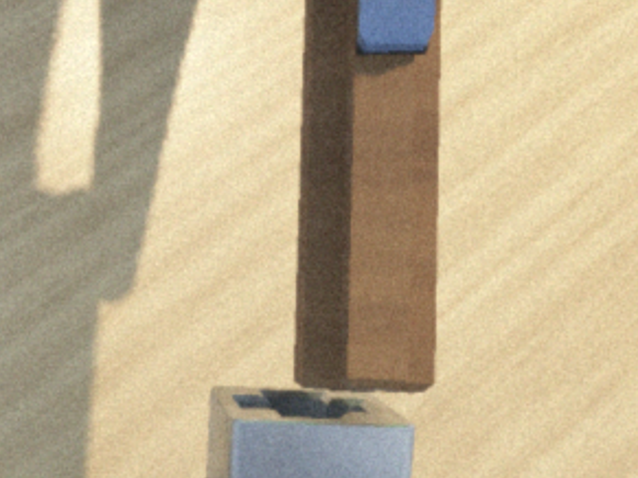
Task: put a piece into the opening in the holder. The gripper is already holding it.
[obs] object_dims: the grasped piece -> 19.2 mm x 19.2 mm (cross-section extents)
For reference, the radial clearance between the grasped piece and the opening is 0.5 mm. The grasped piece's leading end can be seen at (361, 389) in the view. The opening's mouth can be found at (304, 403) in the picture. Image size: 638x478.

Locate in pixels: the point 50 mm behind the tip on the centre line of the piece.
(369, 68)

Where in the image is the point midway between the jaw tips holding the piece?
(381, 81)

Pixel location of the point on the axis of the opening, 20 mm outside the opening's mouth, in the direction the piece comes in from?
(312, 278)

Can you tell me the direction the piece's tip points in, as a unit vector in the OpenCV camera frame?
[-0.05, 0.99, -0.09]

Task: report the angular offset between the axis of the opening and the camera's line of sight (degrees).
79°

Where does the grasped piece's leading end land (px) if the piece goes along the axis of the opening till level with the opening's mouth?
(359, 415)

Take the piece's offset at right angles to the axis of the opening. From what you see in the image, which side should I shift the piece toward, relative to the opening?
The left

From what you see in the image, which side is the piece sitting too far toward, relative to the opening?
The right

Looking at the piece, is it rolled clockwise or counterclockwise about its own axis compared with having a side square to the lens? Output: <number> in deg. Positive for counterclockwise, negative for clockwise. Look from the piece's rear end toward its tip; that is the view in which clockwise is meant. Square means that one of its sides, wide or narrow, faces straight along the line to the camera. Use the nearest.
13

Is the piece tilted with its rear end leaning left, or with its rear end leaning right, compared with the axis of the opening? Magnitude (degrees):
Left, 2°

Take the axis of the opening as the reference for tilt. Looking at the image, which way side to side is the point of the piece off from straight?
Right

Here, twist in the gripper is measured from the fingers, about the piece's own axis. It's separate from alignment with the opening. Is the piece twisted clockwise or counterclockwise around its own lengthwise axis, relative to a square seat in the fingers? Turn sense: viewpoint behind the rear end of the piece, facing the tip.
Counterclockwise

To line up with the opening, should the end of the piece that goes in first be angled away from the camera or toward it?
away

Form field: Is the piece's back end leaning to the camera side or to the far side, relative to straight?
The back end leans 12° to the far side.

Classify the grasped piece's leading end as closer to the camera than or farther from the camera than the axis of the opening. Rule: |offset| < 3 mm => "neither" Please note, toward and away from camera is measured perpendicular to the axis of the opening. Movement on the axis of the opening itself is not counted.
Closer
